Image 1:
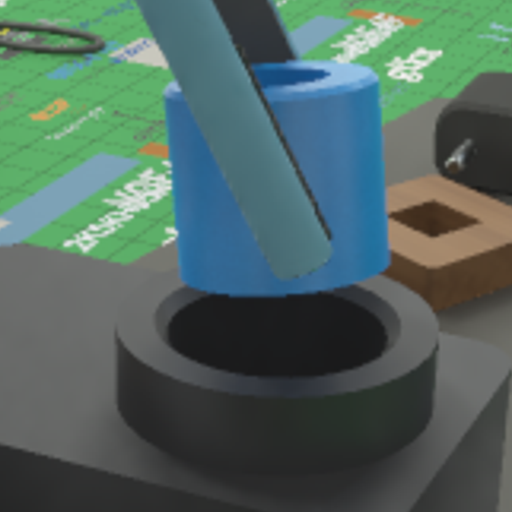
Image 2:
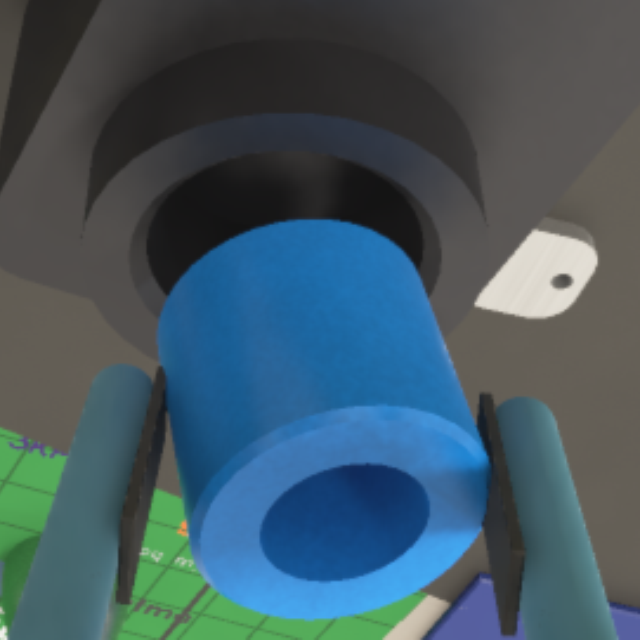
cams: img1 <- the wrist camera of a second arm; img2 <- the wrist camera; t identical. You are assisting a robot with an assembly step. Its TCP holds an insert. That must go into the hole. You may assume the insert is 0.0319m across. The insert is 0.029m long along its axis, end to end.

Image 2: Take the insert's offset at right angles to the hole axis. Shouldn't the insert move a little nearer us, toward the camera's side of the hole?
Yes

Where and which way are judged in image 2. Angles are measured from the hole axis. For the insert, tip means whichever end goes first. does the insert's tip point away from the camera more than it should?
yes

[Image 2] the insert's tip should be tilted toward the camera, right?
yes

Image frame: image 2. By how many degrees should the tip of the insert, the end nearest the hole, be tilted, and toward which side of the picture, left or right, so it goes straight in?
10° to the right

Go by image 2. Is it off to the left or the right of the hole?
right

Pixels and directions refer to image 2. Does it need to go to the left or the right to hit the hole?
left

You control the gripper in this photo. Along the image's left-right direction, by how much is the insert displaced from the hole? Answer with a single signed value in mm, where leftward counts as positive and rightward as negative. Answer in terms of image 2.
-0.7 mm
